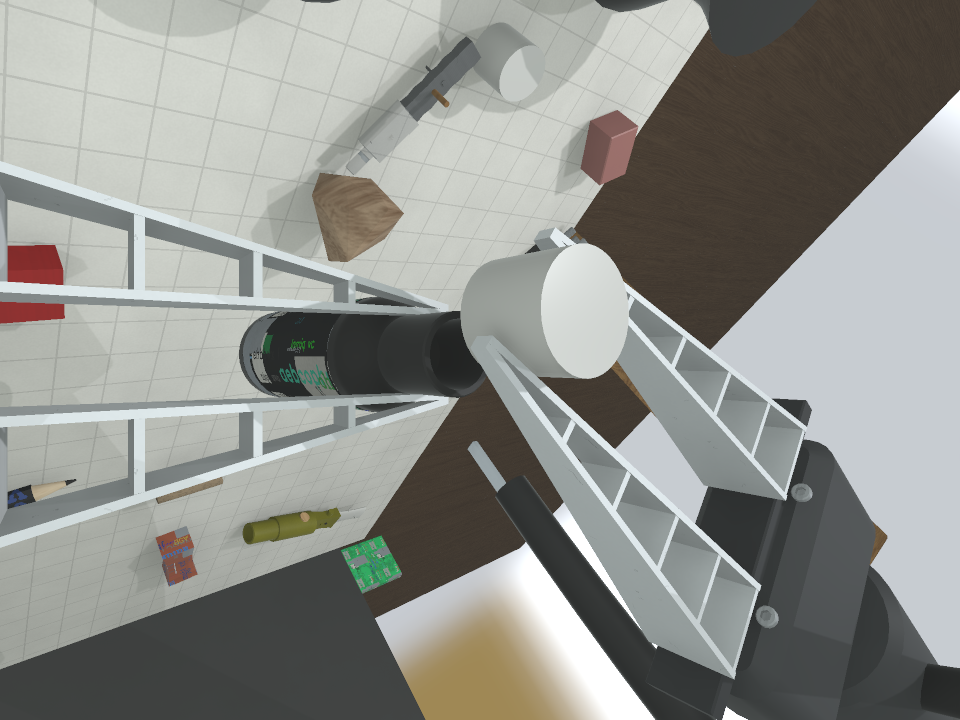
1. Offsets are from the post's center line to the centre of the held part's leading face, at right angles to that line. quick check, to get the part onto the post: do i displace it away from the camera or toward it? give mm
toward the camera, 7.0 mm
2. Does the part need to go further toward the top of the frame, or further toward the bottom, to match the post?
Further toward the bottom
